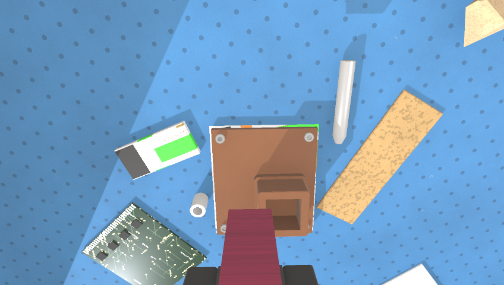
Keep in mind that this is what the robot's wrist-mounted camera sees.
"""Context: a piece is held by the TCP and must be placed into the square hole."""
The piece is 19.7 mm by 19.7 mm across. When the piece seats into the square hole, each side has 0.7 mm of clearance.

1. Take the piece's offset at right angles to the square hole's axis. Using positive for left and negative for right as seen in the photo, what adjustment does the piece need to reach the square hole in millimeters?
-18 mm
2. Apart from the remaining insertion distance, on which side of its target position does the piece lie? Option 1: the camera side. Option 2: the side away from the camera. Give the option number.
1
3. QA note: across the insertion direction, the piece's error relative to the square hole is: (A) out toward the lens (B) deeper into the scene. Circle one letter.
A
